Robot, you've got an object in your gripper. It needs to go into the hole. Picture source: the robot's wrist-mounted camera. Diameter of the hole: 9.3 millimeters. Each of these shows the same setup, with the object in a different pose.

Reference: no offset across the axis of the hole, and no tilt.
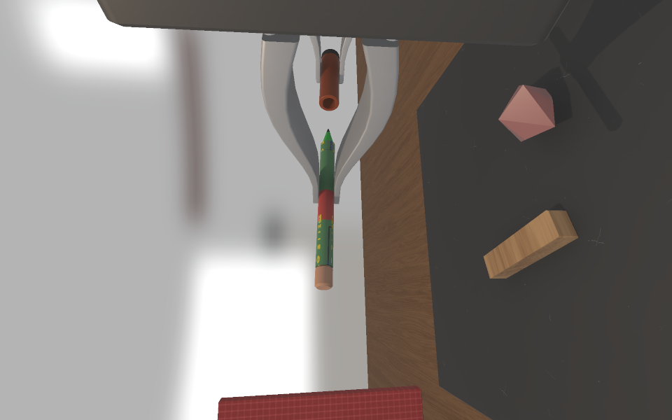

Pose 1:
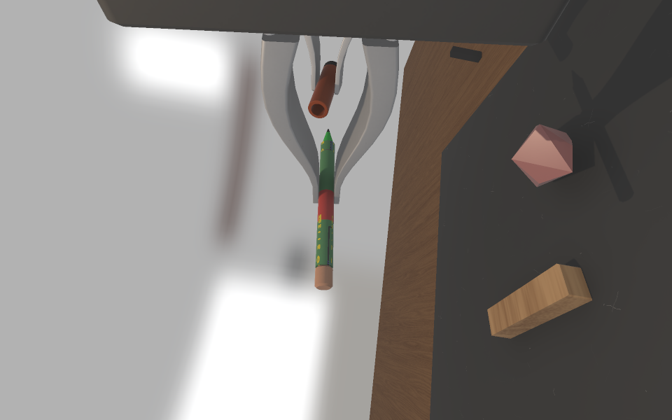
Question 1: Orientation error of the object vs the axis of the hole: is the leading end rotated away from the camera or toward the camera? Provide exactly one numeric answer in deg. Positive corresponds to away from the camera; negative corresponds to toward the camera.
-4

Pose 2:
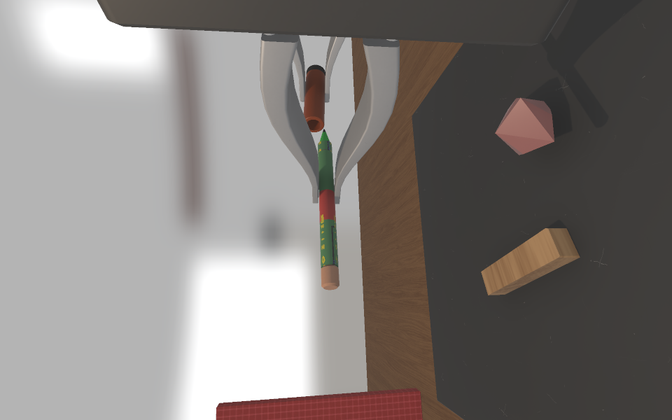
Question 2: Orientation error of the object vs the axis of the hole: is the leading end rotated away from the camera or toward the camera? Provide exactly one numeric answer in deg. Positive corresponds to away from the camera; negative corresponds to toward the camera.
0

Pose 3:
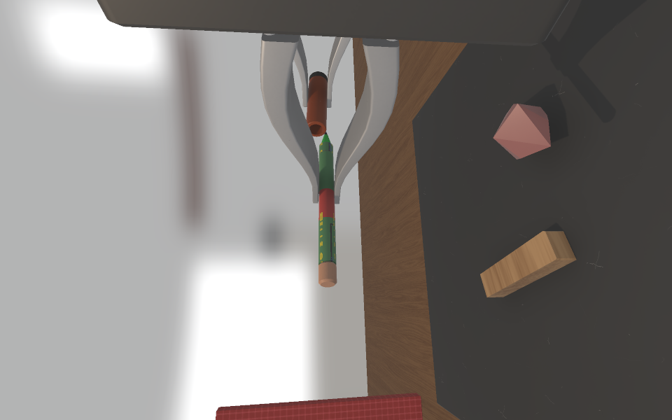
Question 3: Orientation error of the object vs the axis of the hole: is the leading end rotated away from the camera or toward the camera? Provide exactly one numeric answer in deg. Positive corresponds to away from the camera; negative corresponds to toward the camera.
3

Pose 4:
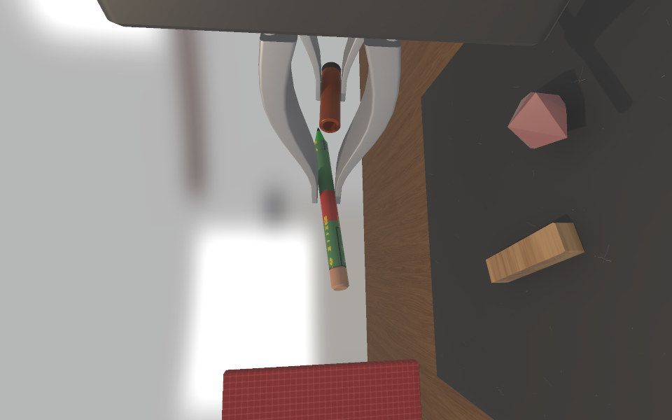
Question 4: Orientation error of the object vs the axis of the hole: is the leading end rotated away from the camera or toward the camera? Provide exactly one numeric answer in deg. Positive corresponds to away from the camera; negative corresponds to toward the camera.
3

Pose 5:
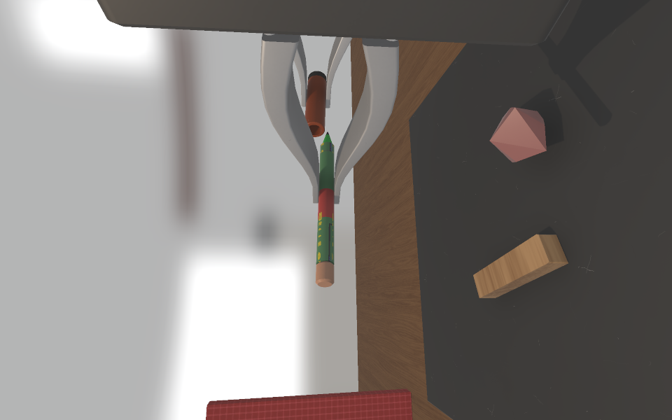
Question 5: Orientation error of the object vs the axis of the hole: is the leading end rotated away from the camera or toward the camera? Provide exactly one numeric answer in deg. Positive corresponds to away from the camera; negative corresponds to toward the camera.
4

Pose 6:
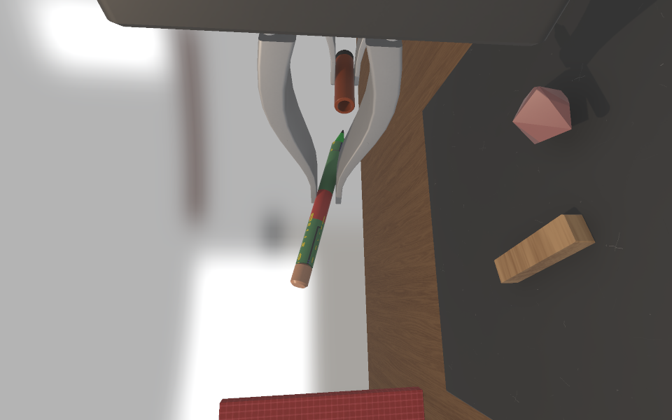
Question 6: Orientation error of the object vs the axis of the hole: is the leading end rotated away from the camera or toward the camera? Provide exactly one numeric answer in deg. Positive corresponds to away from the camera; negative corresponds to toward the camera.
0

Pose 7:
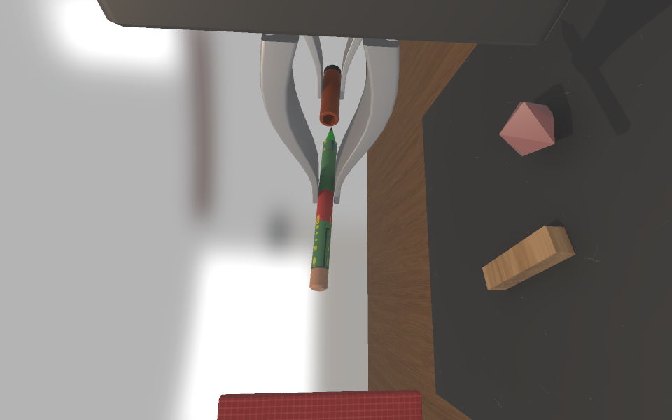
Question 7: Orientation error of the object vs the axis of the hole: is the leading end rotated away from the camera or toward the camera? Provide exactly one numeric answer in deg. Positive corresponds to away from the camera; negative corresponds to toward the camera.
-2
